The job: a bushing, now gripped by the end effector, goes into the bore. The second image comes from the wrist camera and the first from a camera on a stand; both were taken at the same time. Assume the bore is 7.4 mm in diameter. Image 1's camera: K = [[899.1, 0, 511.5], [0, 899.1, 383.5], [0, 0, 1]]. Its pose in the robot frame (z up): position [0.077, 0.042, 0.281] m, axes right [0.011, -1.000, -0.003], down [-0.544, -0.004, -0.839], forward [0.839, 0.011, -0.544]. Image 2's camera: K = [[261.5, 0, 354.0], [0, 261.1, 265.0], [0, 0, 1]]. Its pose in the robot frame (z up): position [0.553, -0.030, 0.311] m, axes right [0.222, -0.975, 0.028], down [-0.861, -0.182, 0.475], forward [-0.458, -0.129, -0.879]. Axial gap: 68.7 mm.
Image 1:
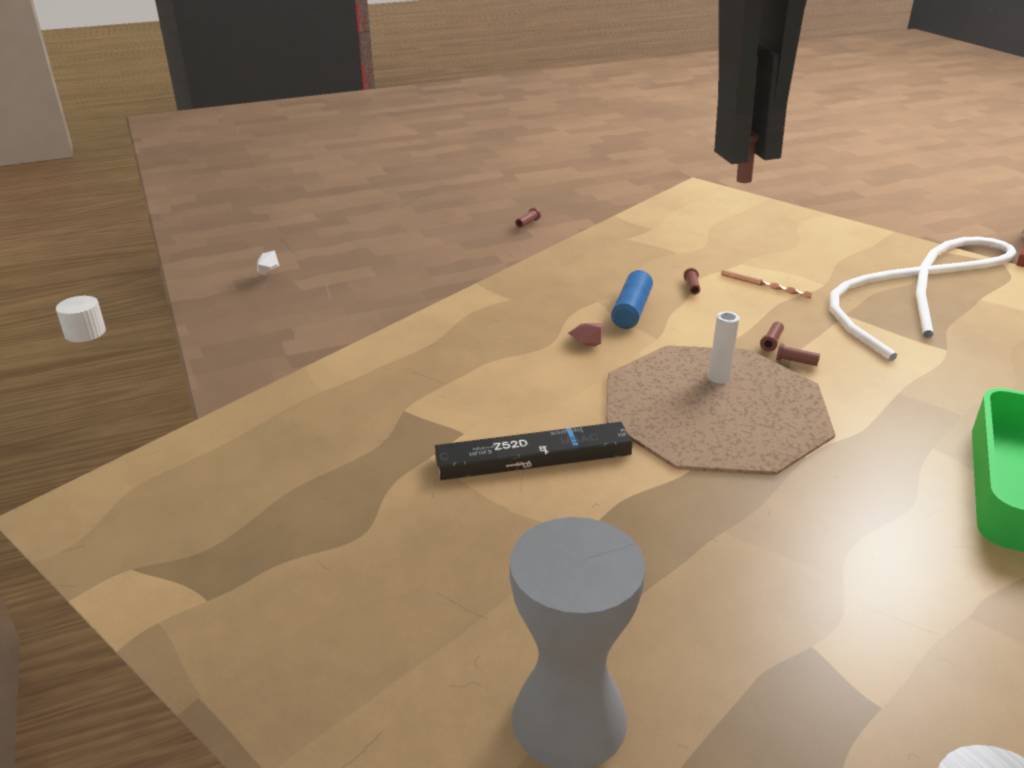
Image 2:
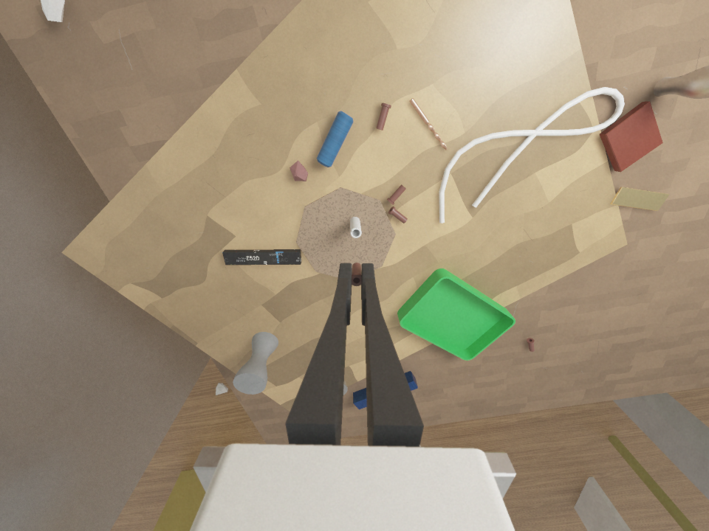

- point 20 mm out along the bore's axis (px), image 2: (356, 241)
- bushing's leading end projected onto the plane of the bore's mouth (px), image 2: (354, 233)
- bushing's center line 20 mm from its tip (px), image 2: (356, 280)
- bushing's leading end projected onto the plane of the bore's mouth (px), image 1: (724, 316)
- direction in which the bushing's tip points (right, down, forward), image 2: [0.01, -0.45, 0.89]
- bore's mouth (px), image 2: (356, 233)
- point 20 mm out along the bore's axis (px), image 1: (733, 279)
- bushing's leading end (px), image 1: (744, 180)
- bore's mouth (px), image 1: (728, 316)
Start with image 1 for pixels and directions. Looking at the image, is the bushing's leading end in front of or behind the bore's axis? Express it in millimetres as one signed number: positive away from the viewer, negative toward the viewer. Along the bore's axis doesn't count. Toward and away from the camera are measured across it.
-0.7
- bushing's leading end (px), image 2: (356, 266)
